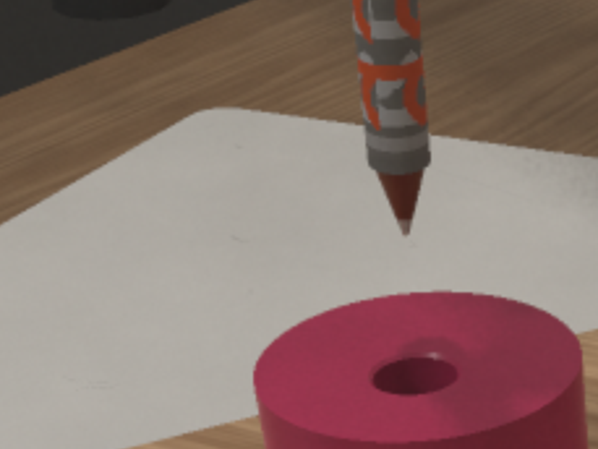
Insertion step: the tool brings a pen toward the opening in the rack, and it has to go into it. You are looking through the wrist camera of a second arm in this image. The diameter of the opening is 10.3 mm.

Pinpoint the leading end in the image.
(406, 234)

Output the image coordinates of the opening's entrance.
(414, 373)

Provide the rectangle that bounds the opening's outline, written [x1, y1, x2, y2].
[372, 354, 457, 393]

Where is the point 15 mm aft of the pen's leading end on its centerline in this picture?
(395, 116)

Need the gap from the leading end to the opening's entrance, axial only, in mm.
13.9

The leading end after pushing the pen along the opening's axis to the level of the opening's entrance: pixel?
(418, 337)

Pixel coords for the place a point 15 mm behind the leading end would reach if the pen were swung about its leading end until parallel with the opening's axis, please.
(391, 114)

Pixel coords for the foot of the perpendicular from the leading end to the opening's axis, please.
(401, 267)

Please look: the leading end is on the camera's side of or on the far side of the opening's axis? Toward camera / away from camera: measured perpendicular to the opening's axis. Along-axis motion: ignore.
Far side

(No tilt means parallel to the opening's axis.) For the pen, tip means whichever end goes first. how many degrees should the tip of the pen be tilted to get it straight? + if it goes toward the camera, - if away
+3°

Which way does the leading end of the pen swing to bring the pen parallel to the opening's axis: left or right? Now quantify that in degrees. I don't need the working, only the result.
2° right

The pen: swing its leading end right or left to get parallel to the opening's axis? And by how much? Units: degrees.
2° right
